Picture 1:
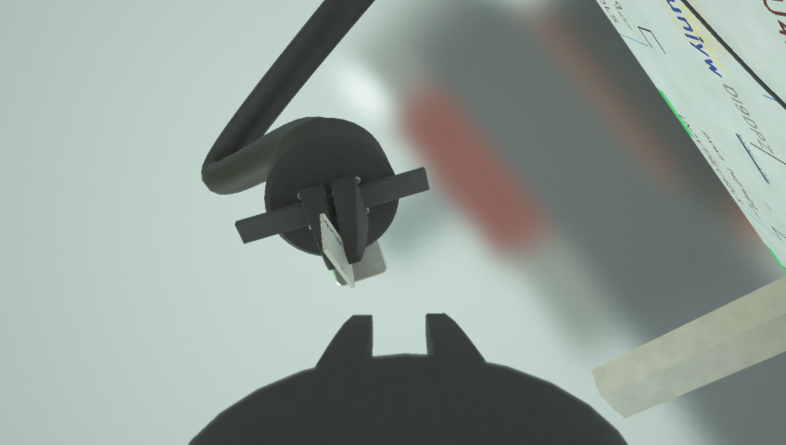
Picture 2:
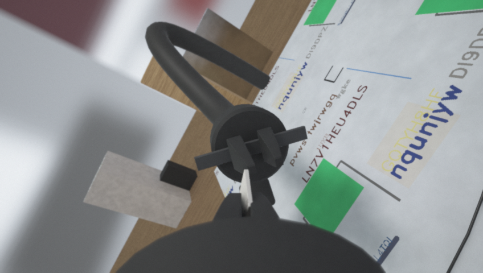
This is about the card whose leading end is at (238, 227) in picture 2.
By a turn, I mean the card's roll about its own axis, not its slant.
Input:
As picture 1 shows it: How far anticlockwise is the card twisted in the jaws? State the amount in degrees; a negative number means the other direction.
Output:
-4
